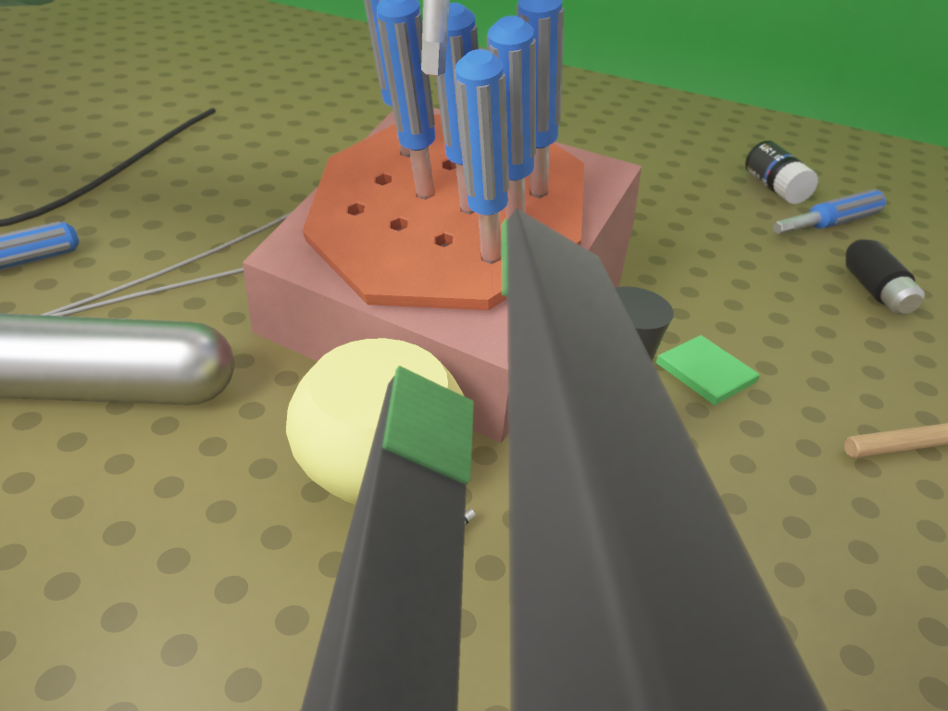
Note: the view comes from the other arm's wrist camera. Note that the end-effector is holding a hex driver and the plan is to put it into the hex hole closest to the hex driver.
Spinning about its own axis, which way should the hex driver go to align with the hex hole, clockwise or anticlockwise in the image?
It should go clockwise.
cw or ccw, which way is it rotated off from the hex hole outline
ccw
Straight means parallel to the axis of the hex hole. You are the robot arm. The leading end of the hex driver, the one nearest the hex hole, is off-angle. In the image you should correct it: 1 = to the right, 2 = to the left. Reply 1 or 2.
1
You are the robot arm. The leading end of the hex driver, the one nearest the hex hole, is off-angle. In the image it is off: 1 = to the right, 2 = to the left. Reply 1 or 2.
2
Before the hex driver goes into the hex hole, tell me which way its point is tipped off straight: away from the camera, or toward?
Toward
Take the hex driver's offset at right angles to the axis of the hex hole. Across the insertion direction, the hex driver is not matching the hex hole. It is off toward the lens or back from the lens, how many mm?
Toward the lens, 3 mm.
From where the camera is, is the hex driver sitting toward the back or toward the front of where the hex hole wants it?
front
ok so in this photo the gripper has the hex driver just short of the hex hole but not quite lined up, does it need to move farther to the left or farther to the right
farther to the left
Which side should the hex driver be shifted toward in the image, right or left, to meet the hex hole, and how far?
Left, 3 mm
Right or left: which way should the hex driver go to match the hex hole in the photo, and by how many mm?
Left, 3 mm
